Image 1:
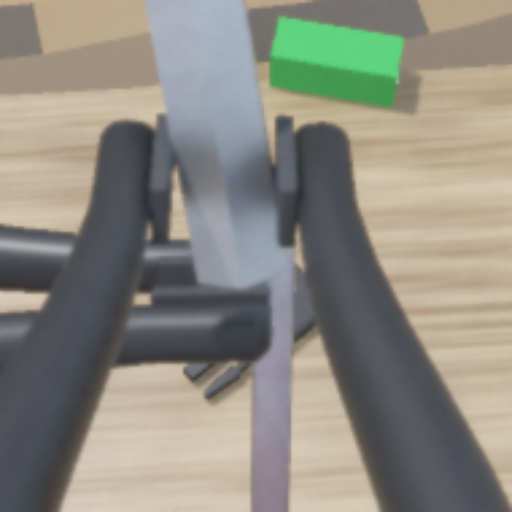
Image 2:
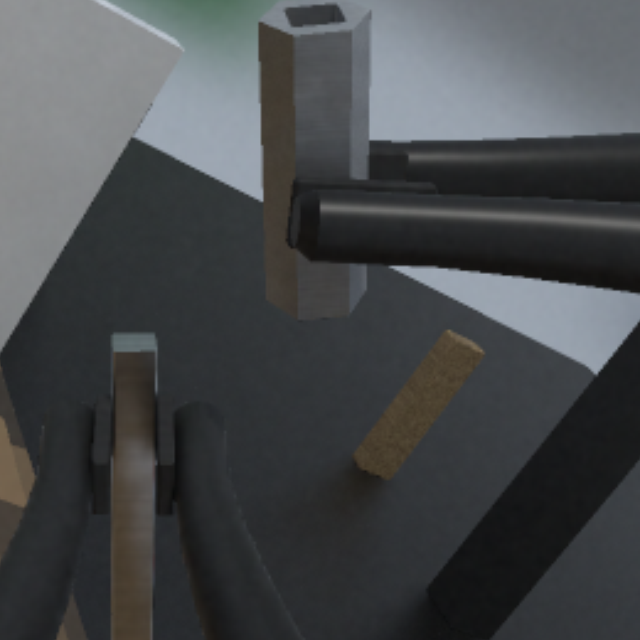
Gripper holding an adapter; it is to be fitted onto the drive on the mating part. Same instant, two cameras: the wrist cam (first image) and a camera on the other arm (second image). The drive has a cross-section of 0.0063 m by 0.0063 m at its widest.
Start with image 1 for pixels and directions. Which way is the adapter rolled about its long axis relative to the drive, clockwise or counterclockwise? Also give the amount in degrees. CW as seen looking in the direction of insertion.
0°

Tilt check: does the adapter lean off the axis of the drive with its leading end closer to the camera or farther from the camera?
closer

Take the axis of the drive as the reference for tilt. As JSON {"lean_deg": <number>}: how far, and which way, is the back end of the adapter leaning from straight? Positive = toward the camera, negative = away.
{"lean_deg": -5}

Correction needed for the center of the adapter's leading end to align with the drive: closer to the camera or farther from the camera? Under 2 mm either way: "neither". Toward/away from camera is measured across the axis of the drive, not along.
farther

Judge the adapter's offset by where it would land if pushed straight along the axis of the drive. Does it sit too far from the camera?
No.

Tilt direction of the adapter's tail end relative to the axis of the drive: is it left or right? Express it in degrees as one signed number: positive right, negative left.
-10

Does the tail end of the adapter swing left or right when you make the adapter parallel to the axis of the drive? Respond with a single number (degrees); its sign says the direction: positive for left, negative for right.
-10

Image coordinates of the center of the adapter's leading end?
(243, 266)

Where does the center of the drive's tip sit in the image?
(274, 227)

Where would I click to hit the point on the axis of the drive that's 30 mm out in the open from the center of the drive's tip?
(277, 47)

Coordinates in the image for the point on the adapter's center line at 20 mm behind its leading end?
(218, 129)

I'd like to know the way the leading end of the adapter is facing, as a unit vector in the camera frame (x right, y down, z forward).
[0.16, 0.94, 0.30]

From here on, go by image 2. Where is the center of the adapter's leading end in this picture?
(316, 296)

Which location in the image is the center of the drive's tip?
(134, 342)

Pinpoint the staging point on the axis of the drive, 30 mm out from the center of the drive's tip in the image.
(136, 138)

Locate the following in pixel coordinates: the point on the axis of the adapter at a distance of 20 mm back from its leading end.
(315, 166)

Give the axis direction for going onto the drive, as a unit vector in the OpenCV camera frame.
[-0.01, 0.92, 0.40]

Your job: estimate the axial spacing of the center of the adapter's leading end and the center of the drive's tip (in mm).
8.7

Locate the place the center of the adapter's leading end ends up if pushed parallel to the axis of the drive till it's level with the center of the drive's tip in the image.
(312, 354)

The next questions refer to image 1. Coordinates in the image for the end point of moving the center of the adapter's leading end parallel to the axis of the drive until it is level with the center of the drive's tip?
(242, 321)

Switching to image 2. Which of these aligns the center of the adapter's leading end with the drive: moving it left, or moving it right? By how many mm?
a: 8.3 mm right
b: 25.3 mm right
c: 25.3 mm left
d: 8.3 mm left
c

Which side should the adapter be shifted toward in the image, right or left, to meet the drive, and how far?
Left, 25.3 mm

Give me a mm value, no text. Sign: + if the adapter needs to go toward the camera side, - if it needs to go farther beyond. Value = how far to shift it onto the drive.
-1.8
